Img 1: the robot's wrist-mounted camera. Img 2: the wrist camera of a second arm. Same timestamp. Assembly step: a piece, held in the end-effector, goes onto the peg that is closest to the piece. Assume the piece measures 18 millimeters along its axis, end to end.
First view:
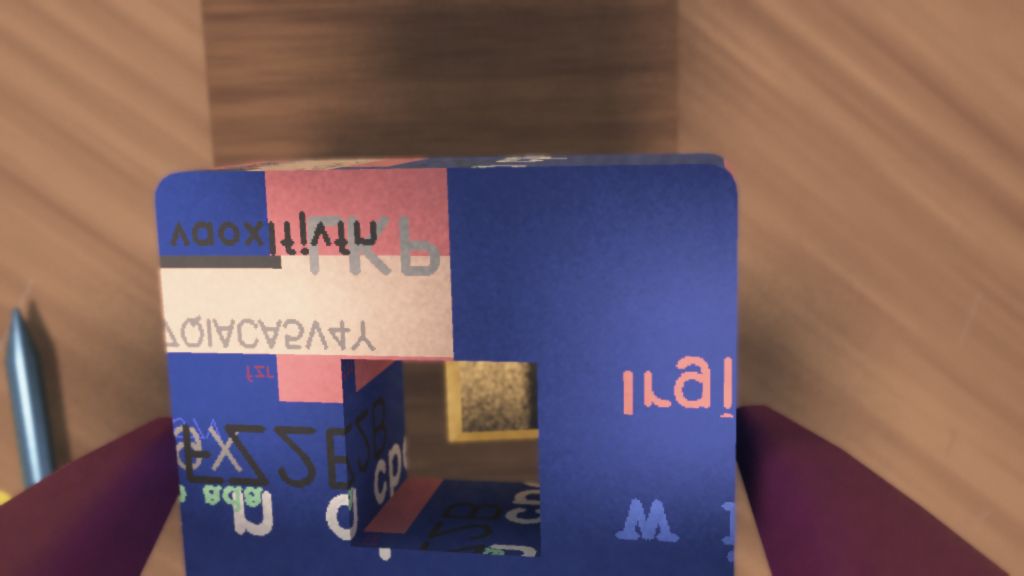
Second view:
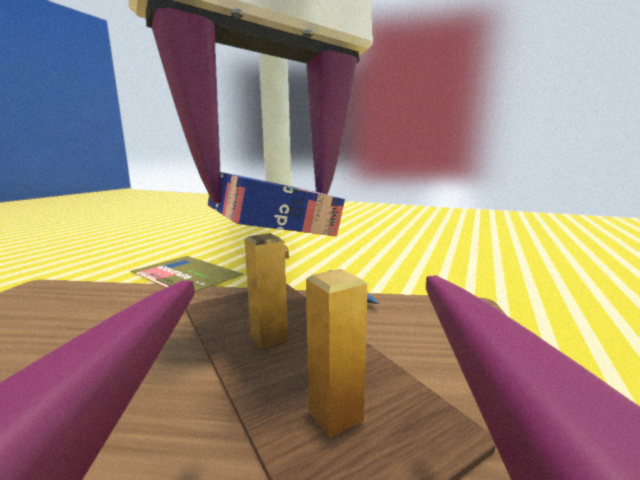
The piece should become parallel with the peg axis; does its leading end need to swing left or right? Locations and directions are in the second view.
Right

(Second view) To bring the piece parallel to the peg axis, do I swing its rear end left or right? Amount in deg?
13° left

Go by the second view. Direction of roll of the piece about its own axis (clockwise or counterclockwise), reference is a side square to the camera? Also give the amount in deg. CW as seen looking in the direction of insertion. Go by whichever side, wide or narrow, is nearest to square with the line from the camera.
24° counterclockwise

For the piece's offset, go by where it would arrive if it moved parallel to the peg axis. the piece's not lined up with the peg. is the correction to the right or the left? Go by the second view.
to the left

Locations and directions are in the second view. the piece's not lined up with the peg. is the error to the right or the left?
to the right

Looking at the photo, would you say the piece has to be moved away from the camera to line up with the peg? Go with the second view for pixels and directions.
No

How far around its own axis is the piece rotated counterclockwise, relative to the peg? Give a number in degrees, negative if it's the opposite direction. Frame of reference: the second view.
0

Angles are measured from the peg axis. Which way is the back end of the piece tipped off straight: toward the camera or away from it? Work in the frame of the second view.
The back end is tipped away from the camera.

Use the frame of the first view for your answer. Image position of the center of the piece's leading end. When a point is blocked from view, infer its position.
x=484, y=400

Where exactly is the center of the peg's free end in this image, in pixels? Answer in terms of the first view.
x=514, y=378

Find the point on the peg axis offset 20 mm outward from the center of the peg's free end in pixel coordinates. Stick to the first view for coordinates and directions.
x=526, y=438

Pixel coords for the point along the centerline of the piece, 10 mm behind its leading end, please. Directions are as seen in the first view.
x=461, y=430

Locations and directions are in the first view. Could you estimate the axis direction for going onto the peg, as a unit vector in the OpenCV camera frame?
[-0.05, -0.19, 0.98]

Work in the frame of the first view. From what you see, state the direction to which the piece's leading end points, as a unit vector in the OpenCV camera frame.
[0.19, -0.17, 0.97]

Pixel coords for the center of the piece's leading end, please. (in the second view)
x=269, y=220

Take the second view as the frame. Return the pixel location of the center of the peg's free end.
x=263, y=237

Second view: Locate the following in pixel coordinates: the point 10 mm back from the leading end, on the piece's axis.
x=273, y=200

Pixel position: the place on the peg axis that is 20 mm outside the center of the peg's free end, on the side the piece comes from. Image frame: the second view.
x=261, y=195

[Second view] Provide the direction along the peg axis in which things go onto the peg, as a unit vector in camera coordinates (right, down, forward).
[0.01, 0.97, 0.25]

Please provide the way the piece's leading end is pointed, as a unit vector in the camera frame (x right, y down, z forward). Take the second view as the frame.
[-0.21, 0.97, 0.14]

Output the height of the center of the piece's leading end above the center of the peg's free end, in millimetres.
7.8

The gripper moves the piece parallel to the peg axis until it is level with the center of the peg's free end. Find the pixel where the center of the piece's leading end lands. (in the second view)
x=270, y=236

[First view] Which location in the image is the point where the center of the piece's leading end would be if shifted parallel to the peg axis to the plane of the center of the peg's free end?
x=482, y=379
